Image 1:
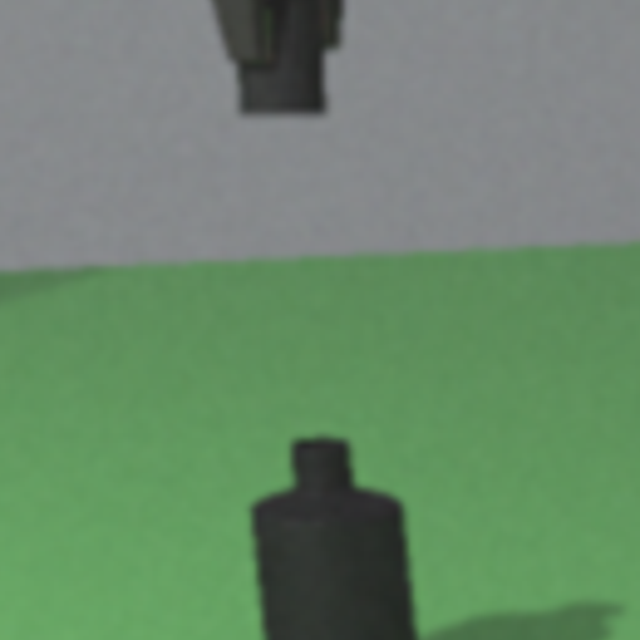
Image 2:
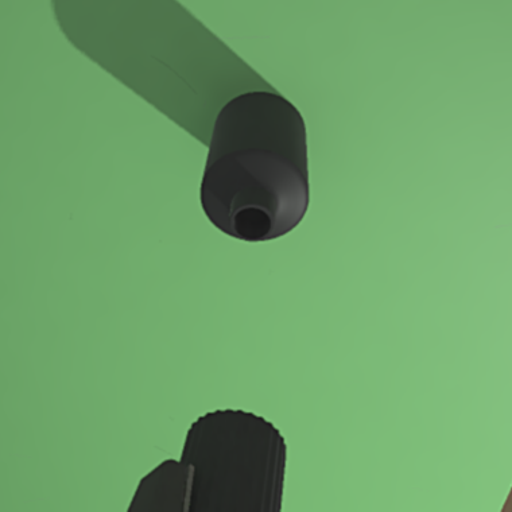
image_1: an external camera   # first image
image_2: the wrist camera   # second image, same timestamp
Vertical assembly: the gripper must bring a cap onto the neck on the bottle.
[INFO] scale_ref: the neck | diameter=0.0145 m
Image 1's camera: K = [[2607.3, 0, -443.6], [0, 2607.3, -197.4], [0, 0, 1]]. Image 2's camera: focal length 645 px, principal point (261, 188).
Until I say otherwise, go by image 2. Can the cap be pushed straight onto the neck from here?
Not yet. Swing the cap's rear end 4.8 deg right and 3.5 deg away from the camera, pivoting on its leading end. Shift the cap 0.1 cm left and 0.1 cm towards the camera. Then push it straight on.

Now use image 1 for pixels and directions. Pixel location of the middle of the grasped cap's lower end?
(282, 114)

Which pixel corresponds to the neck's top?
(319, 442)

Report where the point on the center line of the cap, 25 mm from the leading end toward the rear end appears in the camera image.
(278, 12)

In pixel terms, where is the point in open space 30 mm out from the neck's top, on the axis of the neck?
(306, 319)

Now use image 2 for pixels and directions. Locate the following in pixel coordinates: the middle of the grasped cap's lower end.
(236, 446)

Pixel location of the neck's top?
(252, 223)

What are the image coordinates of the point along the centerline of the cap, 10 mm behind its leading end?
(228, 488)

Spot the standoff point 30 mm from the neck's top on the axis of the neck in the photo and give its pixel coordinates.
(246, 285)

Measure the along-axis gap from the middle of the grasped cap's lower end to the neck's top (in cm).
8.0 cm

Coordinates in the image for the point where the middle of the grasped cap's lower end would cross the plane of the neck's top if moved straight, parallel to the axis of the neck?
(254, 225)

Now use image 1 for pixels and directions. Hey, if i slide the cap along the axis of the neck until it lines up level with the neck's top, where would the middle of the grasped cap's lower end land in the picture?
(316, 443)
